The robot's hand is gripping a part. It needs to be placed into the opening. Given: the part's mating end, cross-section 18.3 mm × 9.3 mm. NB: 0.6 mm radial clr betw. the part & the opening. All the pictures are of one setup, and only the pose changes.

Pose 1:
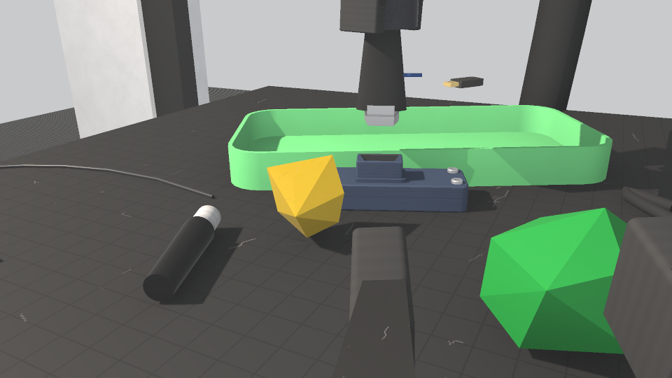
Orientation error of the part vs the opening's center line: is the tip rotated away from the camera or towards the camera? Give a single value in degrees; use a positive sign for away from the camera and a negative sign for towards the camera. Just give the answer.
3
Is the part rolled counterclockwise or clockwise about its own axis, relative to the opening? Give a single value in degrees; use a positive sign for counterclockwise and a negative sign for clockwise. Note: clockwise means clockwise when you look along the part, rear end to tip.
-3
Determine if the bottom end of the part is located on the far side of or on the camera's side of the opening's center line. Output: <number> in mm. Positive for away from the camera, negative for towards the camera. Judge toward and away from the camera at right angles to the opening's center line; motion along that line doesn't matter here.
18
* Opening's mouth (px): [379, 157]
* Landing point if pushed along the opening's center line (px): [380, 147]

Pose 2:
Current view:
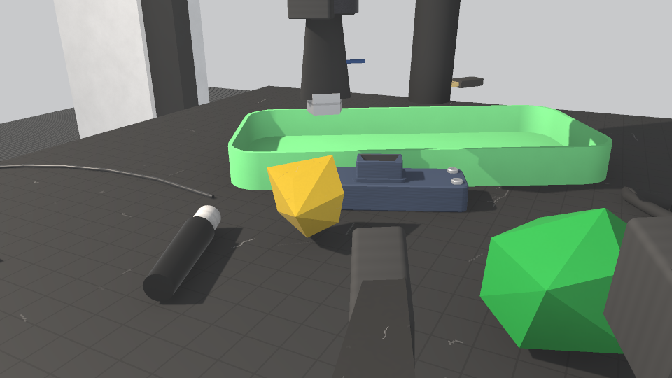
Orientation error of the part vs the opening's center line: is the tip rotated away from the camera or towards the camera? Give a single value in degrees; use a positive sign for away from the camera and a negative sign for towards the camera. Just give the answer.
0
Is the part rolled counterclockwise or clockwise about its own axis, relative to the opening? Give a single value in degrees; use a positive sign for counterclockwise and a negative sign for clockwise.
13
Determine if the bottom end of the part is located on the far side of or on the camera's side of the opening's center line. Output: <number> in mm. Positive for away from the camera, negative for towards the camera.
13
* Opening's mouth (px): [379, 157]
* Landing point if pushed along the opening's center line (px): [326, 150]

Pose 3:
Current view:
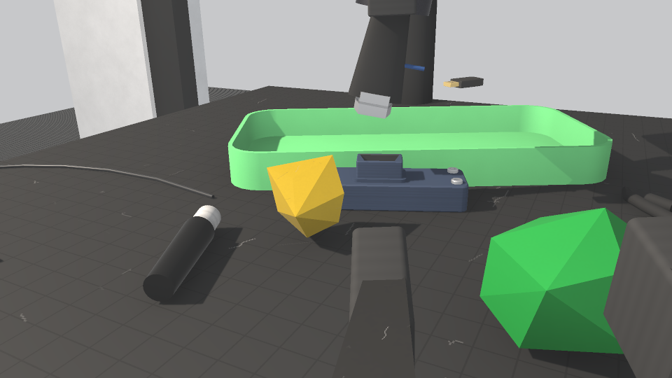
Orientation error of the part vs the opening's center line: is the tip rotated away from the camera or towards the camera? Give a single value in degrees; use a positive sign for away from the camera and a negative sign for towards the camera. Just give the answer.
1
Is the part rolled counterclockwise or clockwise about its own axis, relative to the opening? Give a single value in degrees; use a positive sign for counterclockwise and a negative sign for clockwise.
0
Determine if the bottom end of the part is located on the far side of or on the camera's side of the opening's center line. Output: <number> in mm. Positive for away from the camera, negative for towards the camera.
-1
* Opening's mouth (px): [379, 157]
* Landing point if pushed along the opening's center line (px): [371, 158]

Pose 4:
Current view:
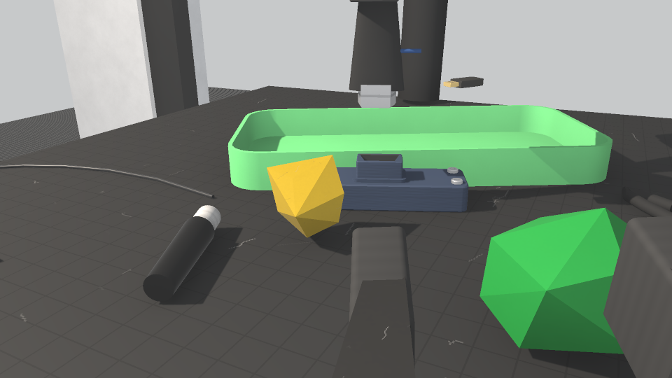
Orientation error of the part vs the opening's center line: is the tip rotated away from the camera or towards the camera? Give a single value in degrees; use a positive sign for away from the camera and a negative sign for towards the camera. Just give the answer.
0
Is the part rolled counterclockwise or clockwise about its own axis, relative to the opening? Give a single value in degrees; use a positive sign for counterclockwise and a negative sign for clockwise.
-3
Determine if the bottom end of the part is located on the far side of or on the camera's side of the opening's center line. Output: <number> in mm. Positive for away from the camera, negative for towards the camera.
-4
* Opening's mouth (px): [379, 157]
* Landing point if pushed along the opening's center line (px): [375, 160]

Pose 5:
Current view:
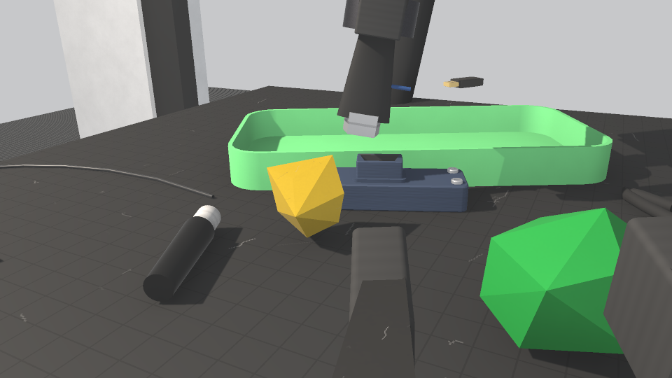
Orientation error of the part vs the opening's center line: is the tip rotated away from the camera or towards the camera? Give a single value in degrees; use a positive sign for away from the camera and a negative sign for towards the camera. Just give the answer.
-4
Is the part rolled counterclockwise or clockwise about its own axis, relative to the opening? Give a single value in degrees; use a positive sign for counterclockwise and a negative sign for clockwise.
2
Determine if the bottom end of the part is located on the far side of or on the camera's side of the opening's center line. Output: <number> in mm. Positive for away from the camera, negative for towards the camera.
0
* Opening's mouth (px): [379, 157]
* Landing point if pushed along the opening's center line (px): [360, 157]

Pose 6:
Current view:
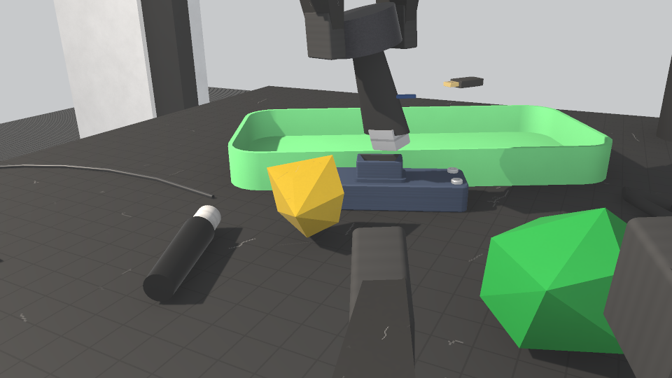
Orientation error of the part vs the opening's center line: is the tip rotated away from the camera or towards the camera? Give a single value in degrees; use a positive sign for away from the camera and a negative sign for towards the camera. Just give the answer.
7
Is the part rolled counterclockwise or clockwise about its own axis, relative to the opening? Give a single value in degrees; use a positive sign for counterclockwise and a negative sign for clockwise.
-34
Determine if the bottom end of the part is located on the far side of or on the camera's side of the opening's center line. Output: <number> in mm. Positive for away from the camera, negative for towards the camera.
-5
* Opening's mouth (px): [379, 157]
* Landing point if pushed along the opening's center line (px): [389, 160]

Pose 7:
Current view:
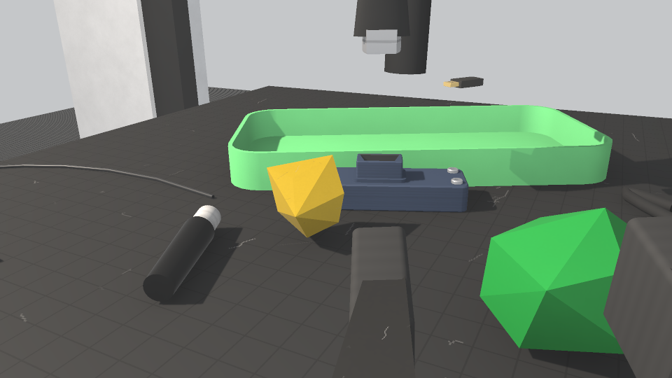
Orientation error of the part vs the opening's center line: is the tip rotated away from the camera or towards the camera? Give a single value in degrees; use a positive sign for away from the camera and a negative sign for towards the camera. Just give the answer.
0
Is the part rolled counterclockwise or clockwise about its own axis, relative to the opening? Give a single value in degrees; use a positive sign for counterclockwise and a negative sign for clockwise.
0
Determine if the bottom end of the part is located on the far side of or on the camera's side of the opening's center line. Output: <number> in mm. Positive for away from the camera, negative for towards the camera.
0
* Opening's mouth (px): [379, 157]
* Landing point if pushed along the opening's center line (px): [379, 157]

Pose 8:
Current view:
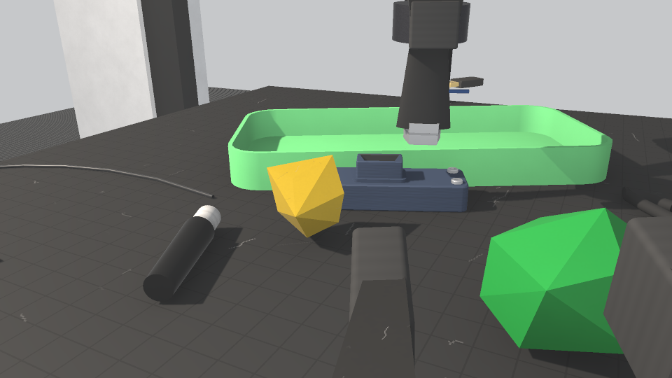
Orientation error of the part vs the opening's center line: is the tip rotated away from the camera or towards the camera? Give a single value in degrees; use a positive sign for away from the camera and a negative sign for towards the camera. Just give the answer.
3
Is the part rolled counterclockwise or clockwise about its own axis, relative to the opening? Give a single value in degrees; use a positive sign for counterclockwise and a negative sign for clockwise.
0
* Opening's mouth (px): [379, 157]
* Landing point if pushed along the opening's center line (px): [421, 158]
